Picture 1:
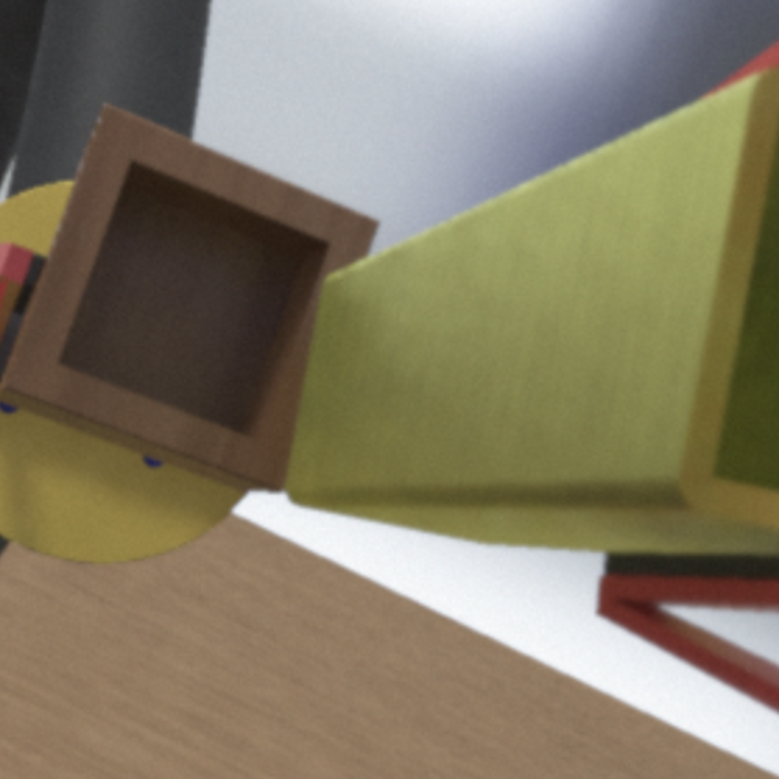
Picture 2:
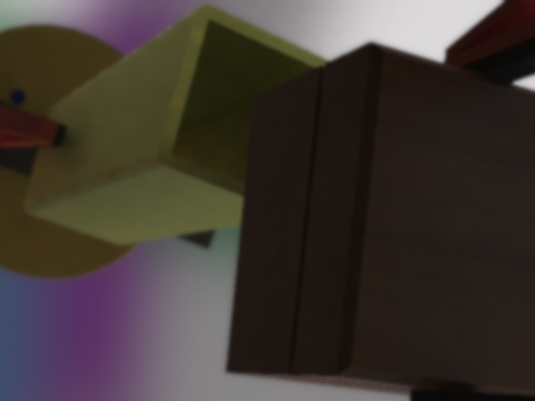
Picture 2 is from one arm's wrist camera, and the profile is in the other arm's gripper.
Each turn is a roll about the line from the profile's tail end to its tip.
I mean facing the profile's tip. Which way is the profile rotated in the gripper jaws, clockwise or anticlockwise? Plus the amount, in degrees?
3 degrees anticlockwise
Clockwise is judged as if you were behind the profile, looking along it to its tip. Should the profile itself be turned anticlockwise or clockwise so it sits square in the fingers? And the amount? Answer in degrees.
3 degrees anticlockwise
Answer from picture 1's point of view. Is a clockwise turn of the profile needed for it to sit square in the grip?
No
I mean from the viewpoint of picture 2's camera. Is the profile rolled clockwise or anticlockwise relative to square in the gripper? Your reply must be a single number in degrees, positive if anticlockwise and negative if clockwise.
3
